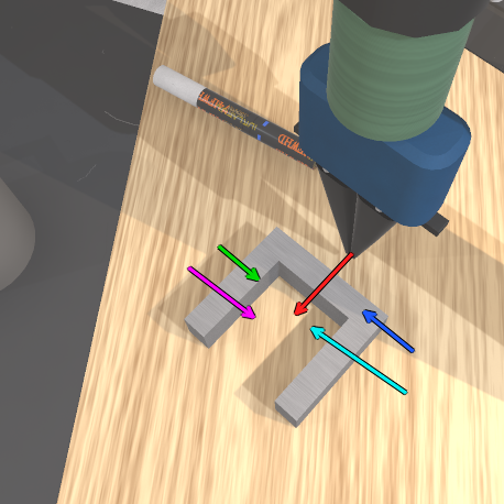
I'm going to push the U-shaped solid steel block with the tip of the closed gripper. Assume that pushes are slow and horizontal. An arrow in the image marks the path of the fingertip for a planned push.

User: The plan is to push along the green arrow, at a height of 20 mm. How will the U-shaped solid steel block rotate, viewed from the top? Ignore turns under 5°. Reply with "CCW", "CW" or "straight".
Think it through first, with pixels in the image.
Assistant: The push goes from (219, 247) to (257, 278).
In the image, it goes mostly right.
The center of mass is at (295, 314).
The push's line passes through the center of mass.
Pushing right, through the center of mass, slides it with almost no turn.
Answer: straight
